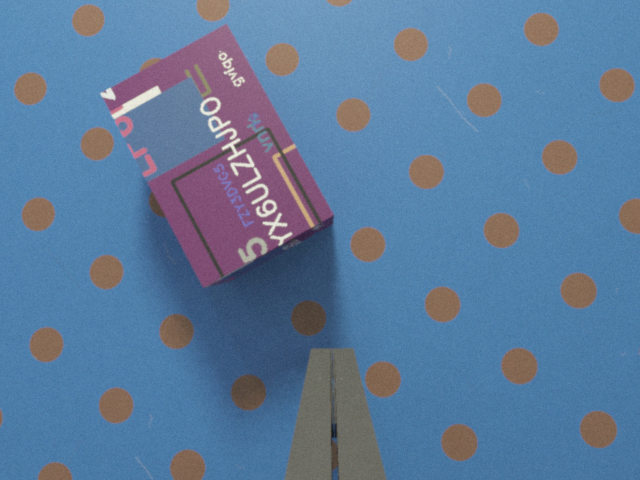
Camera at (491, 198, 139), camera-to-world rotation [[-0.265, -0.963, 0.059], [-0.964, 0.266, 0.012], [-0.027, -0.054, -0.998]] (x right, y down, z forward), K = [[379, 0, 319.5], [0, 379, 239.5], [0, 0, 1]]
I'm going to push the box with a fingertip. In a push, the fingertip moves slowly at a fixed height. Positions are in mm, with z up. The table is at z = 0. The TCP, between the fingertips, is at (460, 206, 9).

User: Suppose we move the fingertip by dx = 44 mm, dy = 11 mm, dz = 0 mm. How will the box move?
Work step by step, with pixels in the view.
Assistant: The push goes from (332, 354) to (267, 236).
In the view, it goes mostly up.
The center of mass is at (227, 164). Projected to the push's height, it's at (231, 168).
The push's line passes through the center of mass.
Pushing up, through the center of mass, slides it with almost no turn.
Answer: It slides along with almost no turn.

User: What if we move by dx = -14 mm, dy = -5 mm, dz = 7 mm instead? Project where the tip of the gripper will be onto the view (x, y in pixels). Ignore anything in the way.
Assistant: (358, 398)

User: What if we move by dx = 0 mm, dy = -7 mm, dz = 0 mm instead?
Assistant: (352, 348)

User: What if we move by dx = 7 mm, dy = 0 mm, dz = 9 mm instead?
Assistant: (326, 340)
